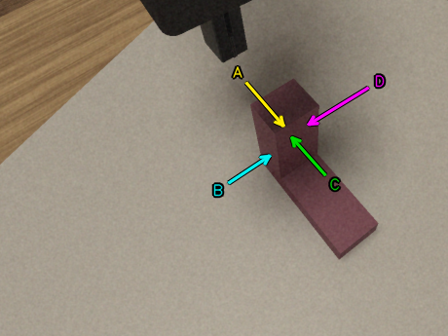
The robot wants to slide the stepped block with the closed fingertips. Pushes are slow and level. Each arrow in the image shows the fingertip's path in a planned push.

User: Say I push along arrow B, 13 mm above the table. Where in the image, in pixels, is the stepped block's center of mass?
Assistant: (300, 159)

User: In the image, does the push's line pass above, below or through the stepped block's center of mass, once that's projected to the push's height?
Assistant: Above it

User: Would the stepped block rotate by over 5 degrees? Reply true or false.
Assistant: true
